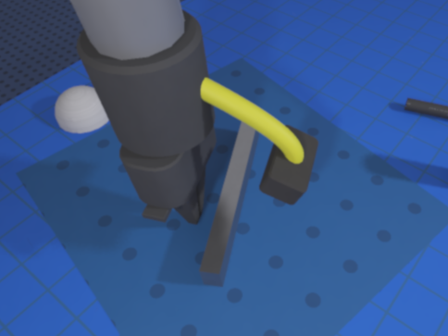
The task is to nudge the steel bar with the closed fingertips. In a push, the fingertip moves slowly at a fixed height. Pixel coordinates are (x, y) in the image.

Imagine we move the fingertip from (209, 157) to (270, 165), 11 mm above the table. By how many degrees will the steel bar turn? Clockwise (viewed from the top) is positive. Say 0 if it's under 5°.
27
